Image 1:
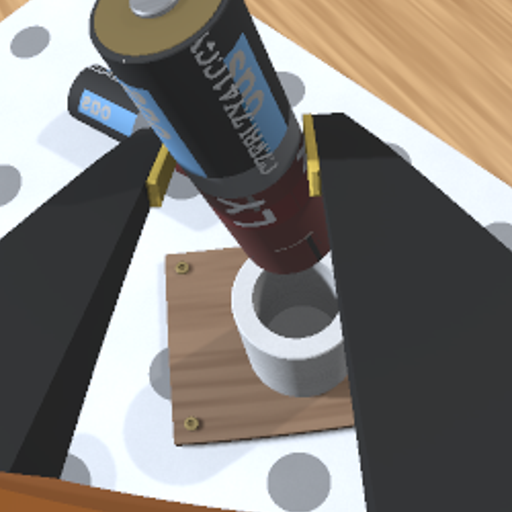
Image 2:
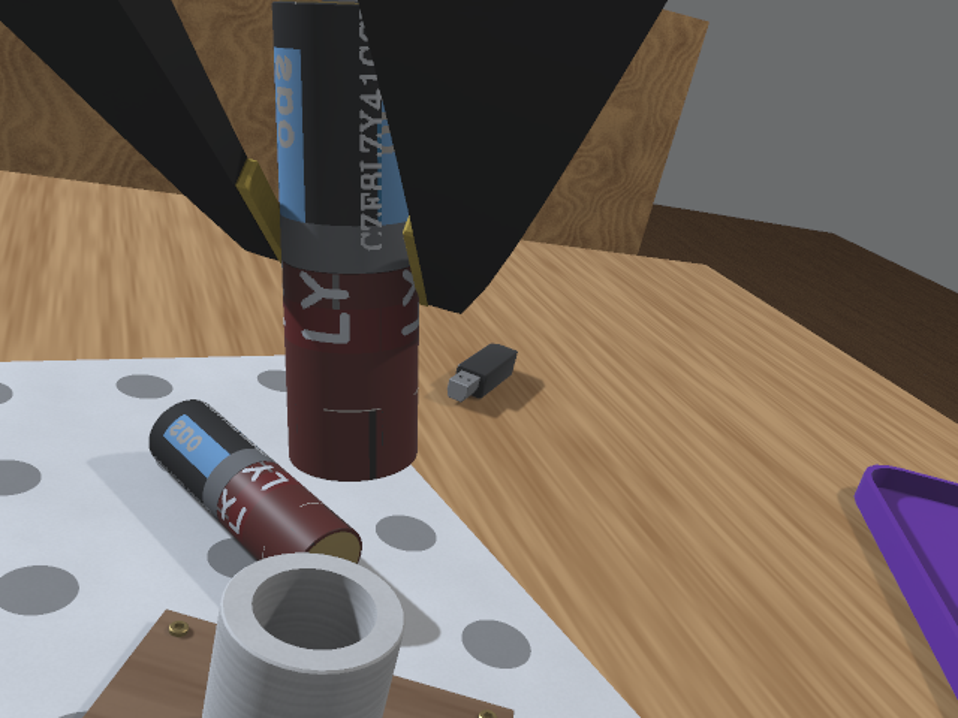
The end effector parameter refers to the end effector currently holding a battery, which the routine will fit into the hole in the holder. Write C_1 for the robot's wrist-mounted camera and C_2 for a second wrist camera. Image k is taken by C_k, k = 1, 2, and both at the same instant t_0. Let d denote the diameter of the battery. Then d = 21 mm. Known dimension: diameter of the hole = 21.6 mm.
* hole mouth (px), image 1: [296, 296]
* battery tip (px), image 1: [290, 228]
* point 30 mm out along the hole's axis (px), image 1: [290, 243]
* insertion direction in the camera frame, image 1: [0.05, 0.60, 0.80]
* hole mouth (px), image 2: [315, 606]
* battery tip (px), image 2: [353, 454]
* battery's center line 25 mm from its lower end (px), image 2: [352, 309]
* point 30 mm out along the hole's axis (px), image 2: [346, 456]
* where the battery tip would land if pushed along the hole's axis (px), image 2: [324, 593]
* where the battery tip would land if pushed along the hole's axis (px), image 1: [295, 280]
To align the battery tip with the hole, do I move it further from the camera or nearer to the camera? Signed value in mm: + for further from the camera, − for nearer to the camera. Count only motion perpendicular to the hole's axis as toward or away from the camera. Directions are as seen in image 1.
-4.1
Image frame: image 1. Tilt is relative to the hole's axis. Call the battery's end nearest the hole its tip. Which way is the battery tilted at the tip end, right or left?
Right
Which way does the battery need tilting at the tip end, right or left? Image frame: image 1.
Left
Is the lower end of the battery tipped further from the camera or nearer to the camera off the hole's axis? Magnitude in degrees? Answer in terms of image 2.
3° nearer
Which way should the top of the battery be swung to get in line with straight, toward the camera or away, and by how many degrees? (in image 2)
Toward the camera, 3°
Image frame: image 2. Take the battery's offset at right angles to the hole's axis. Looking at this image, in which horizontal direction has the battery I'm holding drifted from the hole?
To the right.
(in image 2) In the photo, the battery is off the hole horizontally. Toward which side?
The right side
